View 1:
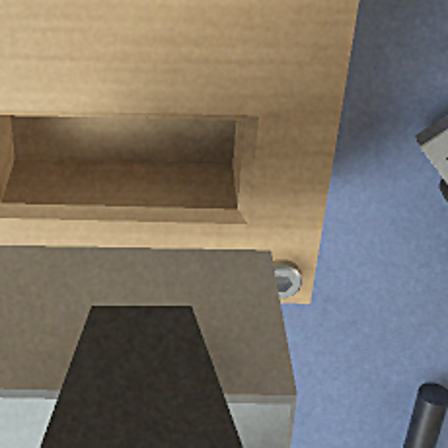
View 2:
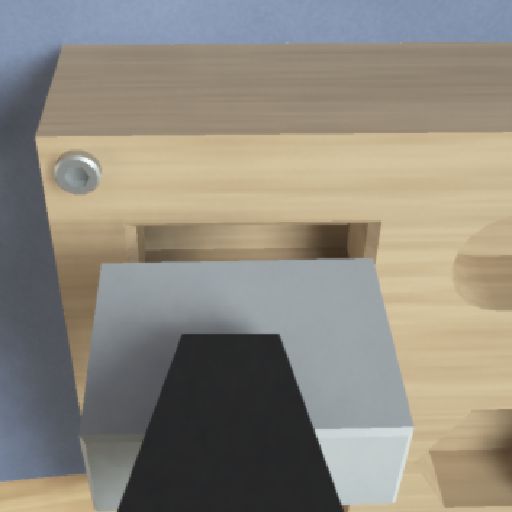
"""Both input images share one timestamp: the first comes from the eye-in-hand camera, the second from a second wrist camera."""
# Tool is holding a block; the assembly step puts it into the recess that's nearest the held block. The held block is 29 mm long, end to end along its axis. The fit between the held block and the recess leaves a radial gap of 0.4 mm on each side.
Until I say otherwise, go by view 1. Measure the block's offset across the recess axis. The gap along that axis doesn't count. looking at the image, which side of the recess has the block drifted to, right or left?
right

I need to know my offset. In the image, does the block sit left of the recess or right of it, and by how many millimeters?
Right of it, 3.9 mm

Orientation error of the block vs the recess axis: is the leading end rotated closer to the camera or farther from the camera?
Farther

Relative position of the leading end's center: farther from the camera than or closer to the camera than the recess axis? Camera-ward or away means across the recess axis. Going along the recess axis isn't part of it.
Farther
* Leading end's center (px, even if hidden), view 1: [134, 289]
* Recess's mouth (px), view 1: [117, 169]
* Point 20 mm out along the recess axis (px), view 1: [109, 248]
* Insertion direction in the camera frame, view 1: [0.03, -0.58, 0.81]
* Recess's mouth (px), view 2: [252, 269]
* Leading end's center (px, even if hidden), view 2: [237, 296]
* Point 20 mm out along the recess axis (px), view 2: [259, 356]
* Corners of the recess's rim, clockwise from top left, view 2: [135, 232], [370, 229], [359, 302], [141, 306]
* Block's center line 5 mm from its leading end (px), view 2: [238, 322]
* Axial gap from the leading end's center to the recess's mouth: 17.1 mm
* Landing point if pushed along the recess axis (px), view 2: [232, 224]
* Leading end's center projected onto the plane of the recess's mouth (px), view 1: [139, 219]
